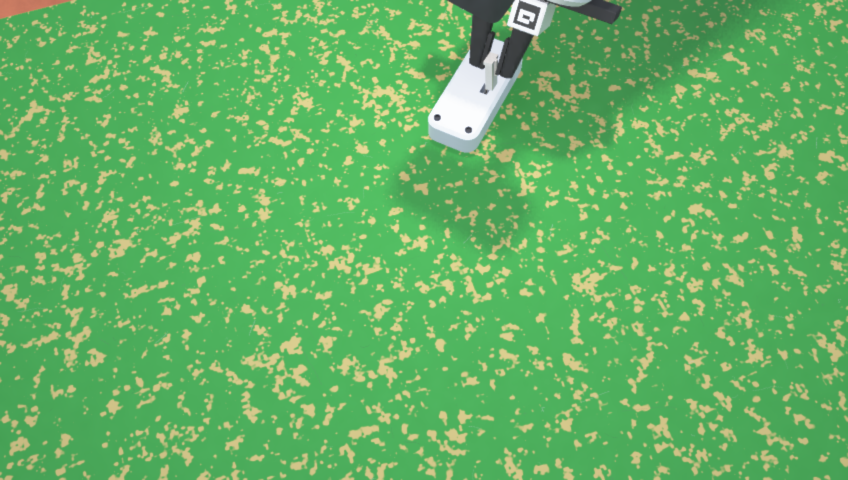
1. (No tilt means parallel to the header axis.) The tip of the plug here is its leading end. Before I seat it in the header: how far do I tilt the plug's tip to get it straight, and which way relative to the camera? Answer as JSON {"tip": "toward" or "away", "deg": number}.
{"tip": "away", "deg": 8}

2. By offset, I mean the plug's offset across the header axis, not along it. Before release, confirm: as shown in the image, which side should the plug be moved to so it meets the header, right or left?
Left

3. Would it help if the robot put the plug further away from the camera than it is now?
Yes

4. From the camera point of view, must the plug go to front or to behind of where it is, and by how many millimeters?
To behind, 1.1 mm

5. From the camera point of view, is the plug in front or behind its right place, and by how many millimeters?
In front, 1.1 mm

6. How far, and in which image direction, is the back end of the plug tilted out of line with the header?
5° to the left

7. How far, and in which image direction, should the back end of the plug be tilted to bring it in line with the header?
5° to the right
